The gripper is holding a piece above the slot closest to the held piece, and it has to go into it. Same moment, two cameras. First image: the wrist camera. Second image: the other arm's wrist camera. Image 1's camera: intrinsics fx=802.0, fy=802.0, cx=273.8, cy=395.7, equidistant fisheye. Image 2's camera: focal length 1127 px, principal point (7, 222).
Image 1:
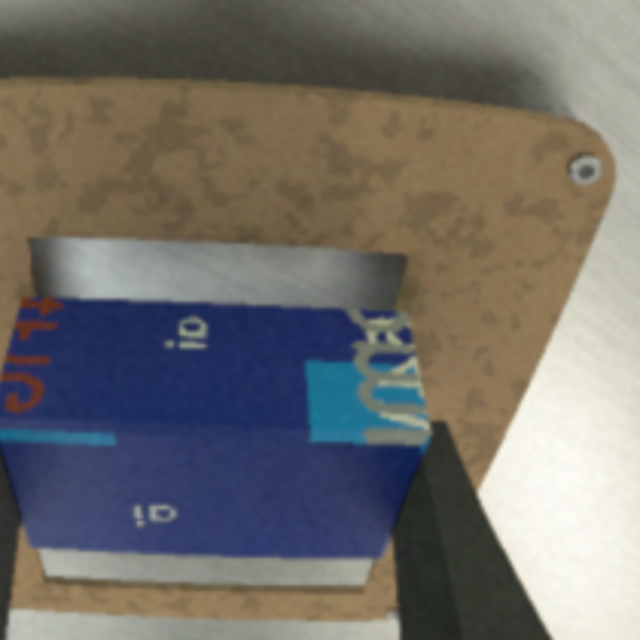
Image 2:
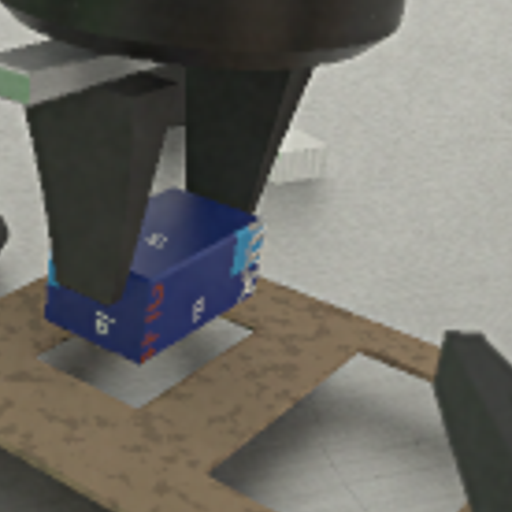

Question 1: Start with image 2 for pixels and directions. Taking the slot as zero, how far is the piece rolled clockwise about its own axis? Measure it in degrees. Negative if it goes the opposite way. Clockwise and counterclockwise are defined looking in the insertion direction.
0

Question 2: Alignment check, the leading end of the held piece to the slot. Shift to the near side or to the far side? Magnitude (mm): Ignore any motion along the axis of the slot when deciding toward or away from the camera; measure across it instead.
0 mm

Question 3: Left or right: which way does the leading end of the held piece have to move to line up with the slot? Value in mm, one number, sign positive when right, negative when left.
0

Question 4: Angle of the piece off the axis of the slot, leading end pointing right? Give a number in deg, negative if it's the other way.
0

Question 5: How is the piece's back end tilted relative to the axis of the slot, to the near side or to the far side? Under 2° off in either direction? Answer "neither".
neither
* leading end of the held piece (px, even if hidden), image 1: (212, 372)
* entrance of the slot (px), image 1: (213, 330)
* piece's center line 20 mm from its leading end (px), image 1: (207, 498)
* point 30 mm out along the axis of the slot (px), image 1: (207, 514)
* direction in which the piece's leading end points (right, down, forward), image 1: [-0.02, -0.75, 0.66]
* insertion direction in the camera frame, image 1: [-0.02, -0.75, 0.66]
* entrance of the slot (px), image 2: (148, 338)
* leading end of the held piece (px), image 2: (152, 309)
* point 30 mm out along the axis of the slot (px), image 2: (163, 222)
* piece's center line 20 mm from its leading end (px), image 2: (162, 231)
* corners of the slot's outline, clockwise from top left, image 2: (32, 352), (157, 283), (257, 325), (137, 405)
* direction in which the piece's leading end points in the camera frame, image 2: [-0.06, 0.91, 0.41]
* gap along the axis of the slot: 8 mm
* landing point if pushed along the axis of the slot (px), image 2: (148, 338)
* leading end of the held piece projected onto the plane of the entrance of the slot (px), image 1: (213, 330)
